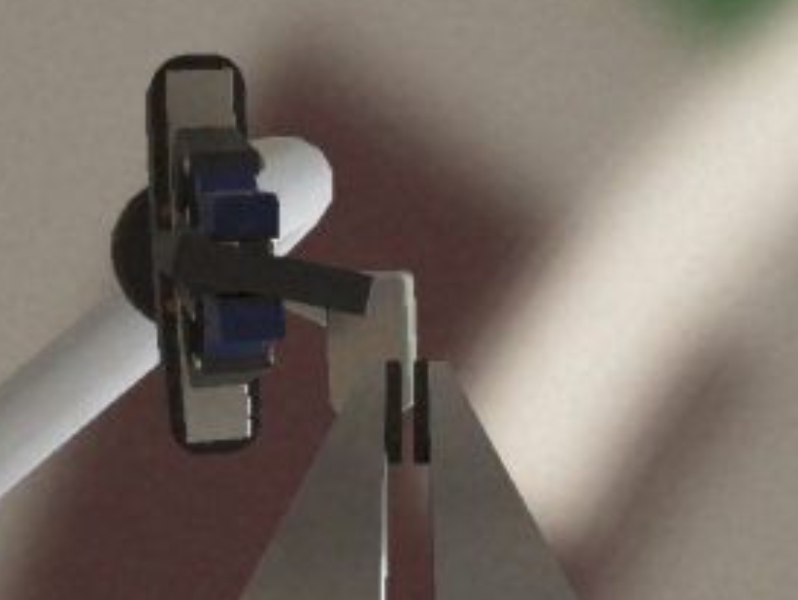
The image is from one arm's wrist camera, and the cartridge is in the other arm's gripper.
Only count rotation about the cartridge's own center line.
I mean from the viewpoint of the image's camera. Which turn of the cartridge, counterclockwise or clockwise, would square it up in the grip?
counterclockwise
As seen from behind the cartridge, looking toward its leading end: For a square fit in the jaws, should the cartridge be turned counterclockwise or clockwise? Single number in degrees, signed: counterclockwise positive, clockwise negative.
-15.5
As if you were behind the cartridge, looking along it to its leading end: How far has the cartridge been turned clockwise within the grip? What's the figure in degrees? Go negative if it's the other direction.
-15.5
